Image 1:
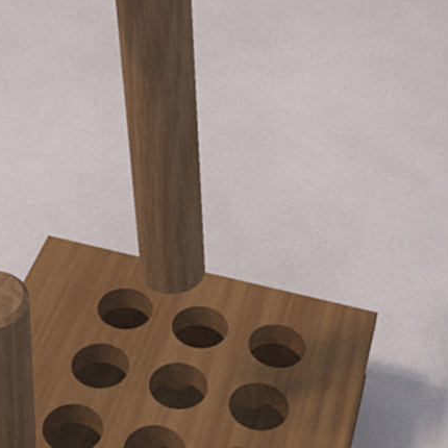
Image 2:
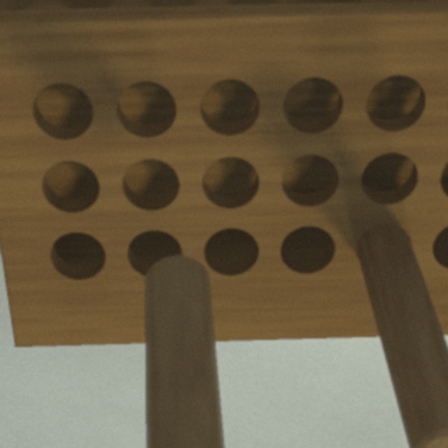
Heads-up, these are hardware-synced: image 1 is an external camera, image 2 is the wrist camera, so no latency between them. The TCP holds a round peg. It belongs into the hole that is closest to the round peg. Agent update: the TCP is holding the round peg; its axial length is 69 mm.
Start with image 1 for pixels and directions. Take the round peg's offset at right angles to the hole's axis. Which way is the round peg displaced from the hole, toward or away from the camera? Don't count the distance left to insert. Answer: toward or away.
toward

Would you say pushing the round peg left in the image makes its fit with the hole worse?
Yes

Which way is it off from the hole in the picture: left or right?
Left

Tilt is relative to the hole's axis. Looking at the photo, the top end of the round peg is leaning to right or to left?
left

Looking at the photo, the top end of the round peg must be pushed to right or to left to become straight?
right
